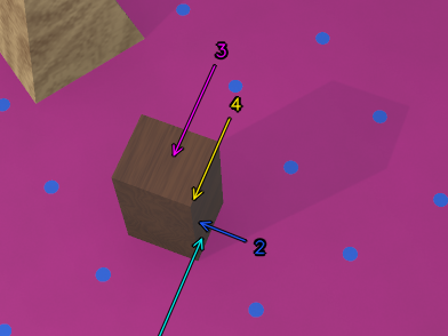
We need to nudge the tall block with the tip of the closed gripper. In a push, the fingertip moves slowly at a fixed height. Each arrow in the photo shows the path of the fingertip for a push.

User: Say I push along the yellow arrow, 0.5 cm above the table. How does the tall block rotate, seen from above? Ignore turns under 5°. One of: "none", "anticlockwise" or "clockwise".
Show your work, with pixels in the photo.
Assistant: The push goes from [229, 118] to [194, 198].
In the photo, it goes mostly down.
The center of mass is at [171, 191]. Projected to the push's height, it's at [175, 214].
The push's line passes right of the center of mass.
Pushing down, right of the center of mass, turns it clockwise.
Answer: clockwise
